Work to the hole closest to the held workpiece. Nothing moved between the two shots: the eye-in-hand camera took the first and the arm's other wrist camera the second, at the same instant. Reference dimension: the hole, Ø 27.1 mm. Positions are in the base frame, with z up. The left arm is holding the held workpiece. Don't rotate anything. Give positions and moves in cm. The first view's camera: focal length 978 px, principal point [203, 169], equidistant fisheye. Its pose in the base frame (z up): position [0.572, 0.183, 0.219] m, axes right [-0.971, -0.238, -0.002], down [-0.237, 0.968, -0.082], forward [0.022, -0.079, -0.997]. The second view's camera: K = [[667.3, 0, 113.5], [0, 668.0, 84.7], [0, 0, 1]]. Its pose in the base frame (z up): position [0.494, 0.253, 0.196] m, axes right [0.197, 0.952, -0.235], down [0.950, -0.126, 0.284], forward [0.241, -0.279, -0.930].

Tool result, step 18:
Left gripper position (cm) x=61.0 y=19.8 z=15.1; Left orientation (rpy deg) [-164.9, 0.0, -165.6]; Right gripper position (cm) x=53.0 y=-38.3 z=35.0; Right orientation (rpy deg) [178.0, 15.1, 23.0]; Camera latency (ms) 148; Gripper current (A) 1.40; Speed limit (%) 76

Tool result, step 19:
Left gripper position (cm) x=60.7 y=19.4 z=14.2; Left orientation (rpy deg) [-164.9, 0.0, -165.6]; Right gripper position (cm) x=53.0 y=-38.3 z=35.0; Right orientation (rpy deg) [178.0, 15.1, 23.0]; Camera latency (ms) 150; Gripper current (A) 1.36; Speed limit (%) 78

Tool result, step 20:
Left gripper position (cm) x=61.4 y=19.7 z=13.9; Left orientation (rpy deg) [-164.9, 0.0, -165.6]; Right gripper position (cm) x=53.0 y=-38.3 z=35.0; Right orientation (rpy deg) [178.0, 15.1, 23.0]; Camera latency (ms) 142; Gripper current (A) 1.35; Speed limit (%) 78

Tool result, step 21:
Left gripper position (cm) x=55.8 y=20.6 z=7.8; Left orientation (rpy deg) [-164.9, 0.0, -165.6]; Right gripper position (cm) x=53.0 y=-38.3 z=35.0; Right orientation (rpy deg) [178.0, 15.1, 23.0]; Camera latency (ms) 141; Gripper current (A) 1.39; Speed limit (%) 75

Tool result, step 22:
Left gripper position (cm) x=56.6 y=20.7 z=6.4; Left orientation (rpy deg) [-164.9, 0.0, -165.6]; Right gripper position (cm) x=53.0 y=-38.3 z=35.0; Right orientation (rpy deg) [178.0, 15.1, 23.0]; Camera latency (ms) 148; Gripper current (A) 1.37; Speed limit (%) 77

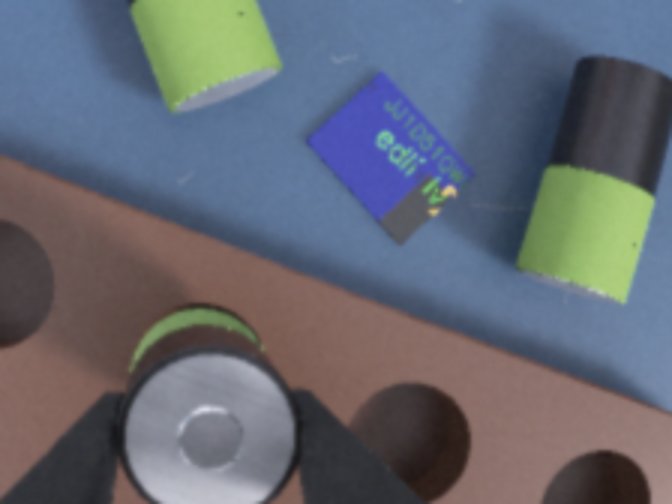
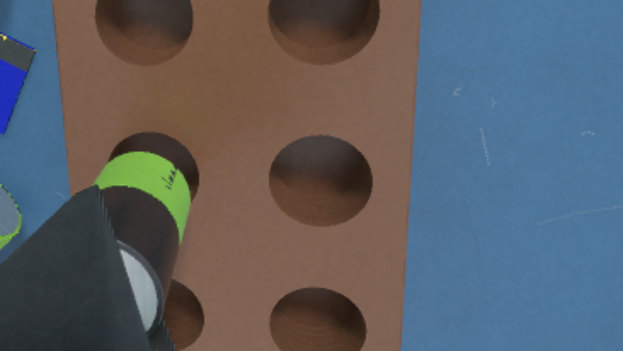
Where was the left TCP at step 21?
x=55.8 y=20.6 z=7.8
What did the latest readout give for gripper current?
1.37 A
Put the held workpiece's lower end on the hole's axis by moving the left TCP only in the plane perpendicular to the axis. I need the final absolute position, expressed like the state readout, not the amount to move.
x=56.6 y=20.7 z=6.4
